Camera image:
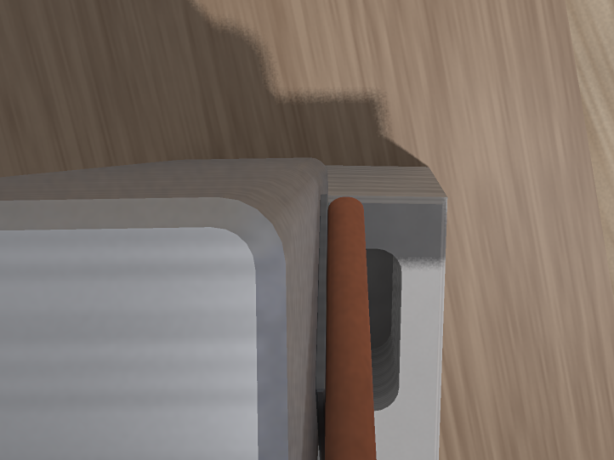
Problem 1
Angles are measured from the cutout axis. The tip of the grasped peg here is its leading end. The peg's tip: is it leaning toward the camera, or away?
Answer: away

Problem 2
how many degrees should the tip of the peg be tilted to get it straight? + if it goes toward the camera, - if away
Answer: +8°

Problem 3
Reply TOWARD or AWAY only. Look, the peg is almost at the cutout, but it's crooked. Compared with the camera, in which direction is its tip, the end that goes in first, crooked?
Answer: AWAY

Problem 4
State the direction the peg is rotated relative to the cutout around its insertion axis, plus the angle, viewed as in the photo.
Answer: counterclockwise, 2°

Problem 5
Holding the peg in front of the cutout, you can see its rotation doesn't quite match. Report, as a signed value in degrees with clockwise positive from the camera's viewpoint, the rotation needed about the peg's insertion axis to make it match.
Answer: +2 degrees

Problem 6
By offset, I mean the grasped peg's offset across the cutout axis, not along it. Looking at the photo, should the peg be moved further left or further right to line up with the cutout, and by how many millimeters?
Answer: Further right, 17 mm

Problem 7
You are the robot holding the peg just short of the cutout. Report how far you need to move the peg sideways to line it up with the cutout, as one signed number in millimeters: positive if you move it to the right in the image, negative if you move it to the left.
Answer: +17 mm

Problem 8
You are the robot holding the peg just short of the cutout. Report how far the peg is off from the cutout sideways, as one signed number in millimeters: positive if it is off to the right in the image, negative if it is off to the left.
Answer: -17 mm

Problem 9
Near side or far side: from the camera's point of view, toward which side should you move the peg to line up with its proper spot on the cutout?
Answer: Far side

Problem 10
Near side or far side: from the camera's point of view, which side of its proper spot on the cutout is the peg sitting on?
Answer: Near side

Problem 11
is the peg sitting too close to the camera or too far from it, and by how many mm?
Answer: too close to the camera, 16 mm
